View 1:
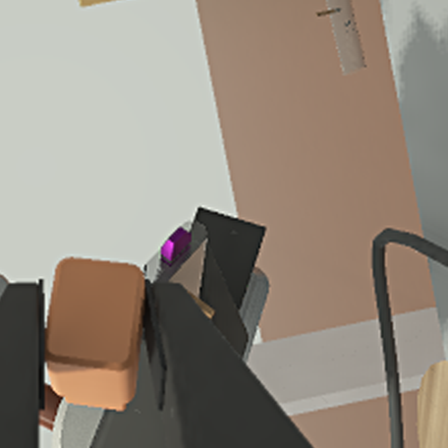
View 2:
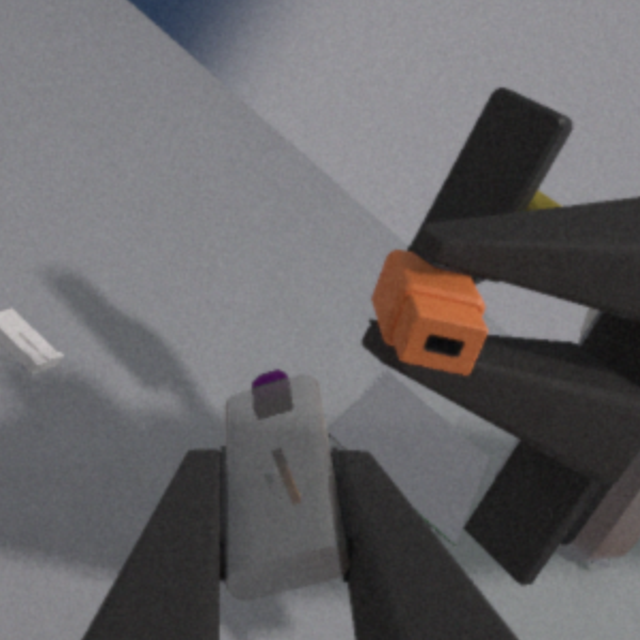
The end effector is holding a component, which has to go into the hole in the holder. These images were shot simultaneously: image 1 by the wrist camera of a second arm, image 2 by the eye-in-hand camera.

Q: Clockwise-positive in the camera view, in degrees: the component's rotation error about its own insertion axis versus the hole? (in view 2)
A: -33°

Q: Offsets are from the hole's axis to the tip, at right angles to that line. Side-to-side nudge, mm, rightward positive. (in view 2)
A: 29 mm

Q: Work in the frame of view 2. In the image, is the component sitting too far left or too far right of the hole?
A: Left

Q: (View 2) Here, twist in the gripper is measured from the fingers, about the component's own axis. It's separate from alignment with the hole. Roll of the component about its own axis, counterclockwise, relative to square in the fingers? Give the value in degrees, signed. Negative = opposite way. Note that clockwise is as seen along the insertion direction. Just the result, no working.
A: 20

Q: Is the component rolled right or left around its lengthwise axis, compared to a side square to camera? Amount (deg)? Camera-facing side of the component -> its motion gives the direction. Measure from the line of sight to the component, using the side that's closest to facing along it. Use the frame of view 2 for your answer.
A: Left, 14°
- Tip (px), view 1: [176, 234]
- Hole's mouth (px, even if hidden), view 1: [100, 368]
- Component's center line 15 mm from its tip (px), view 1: [174, 271]
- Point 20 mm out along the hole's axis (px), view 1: [104, 405]
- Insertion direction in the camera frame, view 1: [-0.10, -0.52, -0.85]
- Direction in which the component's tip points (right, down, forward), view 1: [-0.10, -0.52, -0.85]
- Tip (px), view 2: [270, 375]
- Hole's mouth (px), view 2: [443, 346]
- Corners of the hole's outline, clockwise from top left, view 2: [429, 334], [464, 342], [458, 357], [423, 349]
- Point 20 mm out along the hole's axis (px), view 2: [471, 411]
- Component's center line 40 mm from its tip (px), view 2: [283, 538]
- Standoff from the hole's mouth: 5 mm
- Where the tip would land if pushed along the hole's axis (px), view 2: [269, 361]
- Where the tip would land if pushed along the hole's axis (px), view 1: [177, 222]
